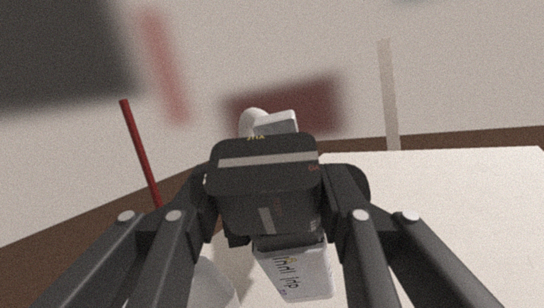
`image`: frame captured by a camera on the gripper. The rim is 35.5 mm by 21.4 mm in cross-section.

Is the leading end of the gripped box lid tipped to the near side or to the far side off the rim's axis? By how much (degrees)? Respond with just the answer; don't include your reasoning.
7° to the far side
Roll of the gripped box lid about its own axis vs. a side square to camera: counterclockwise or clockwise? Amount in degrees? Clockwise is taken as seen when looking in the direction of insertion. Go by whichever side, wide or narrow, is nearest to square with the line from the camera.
14° clockwise
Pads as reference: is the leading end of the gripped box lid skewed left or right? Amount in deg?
7° right
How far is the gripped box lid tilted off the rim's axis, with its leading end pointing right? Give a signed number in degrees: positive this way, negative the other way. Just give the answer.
-4
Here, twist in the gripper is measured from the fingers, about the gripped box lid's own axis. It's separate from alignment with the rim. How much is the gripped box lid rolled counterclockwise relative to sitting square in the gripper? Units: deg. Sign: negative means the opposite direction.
0
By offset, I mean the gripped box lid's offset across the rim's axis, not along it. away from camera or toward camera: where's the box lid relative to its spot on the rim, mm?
toward camera, 7.3 mm
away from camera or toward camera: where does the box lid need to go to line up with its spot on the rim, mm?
away from camera, 7.3 mm
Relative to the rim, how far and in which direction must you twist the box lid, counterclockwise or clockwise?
Twist it 4° counterclockwise.
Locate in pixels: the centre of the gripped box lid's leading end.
(273, 206)
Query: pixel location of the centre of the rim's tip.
(280, 217)
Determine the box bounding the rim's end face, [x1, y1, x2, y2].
[249, 196, 315, 240]
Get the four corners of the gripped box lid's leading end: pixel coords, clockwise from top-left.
(234, 185), (314, 179), (321, 231), (227, 236)
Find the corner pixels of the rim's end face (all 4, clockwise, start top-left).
(250, 206), (309, 196), (315, 230), (249, 240)
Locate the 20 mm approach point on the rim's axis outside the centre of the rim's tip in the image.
(271, 196)
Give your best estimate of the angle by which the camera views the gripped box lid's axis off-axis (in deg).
30
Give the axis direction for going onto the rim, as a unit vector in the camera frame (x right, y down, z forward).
[0.24, 0.71, 0.66]
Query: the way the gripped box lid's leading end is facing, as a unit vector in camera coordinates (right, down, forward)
[0.14, 0.65, 0.74]
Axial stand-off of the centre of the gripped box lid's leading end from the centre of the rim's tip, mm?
21.9 mm
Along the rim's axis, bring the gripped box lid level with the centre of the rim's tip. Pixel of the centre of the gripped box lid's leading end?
(283, 229)
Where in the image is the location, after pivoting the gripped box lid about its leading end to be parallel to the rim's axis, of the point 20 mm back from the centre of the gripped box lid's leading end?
(262, 178)
